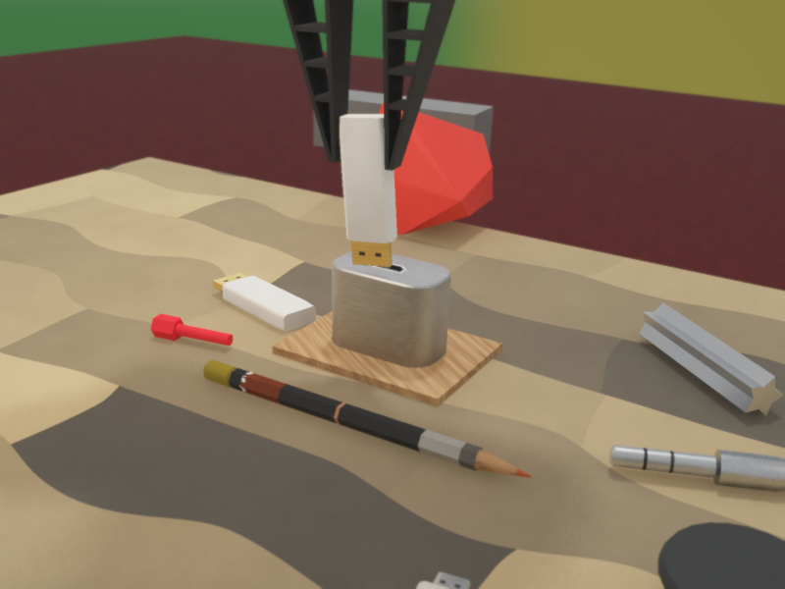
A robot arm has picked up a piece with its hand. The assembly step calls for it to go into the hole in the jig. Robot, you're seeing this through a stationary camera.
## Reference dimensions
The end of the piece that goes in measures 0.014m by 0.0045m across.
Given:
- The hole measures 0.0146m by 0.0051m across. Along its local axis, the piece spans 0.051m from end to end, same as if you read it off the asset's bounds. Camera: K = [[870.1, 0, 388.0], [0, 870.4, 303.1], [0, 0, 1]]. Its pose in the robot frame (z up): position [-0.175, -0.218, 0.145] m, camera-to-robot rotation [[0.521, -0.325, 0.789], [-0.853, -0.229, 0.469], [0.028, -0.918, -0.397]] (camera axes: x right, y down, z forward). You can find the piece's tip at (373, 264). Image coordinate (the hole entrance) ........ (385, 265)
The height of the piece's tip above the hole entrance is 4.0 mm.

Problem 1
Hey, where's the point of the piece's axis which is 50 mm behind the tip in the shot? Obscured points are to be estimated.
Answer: (364, 118)
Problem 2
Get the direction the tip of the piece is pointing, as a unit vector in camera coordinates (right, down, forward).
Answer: [0.05, 0.93, 0.35]
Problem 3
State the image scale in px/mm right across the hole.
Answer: 2.8
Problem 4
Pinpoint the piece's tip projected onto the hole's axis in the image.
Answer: (386, 255)
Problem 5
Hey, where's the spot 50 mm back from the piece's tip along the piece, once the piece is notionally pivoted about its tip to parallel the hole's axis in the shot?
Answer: (376, 119)
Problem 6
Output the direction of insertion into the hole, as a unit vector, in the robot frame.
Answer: [0.00, 0.00, -1.00]
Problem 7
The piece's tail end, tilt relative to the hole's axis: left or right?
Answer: left
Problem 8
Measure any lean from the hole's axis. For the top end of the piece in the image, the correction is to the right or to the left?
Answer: right
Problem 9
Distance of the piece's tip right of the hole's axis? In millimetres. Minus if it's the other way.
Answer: -4
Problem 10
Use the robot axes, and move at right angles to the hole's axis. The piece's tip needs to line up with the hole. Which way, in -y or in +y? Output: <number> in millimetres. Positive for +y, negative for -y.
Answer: 1
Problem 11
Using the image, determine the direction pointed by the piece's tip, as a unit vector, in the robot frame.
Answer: [0.00, -0.09, -1.00]
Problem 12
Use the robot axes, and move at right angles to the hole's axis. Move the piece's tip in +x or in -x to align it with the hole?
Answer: +x
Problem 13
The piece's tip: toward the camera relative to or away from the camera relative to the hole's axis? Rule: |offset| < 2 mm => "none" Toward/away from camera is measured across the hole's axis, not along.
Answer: toward
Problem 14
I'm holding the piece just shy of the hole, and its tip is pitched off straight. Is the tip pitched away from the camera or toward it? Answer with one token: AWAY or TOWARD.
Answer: TOWARD
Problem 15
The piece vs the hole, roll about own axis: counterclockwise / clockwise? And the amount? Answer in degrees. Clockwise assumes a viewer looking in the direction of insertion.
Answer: counterclockwise, 8 degrees
